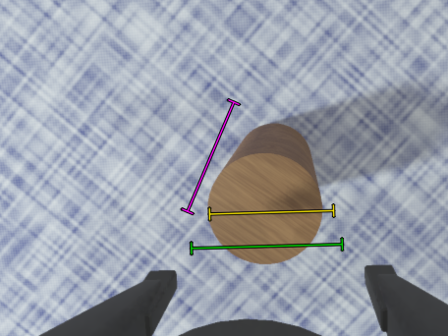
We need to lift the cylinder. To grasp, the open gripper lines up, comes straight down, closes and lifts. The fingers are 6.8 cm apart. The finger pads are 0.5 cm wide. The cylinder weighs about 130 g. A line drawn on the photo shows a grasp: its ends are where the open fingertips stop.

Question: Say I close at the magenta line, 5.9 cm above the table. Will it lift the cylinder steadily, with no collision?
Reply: No.
